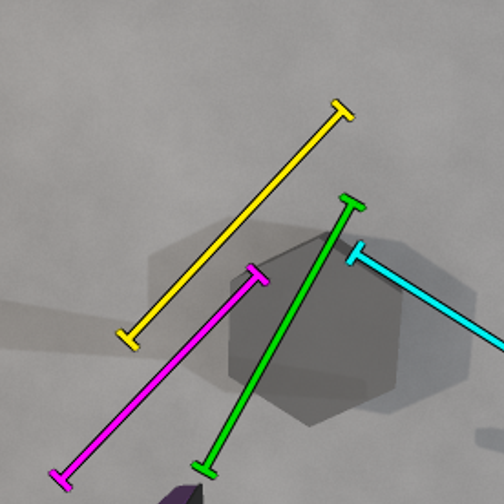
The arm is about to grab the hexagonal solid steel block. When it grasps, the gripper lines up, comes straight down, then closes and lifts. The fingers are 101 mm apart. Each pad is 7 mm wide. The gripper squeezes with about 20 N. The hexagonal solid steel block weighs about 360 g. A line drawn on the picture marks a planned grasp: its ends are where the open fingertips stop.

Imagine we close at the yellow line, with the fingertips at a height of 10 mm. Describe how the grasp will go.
The fingers miss it, and close on air.
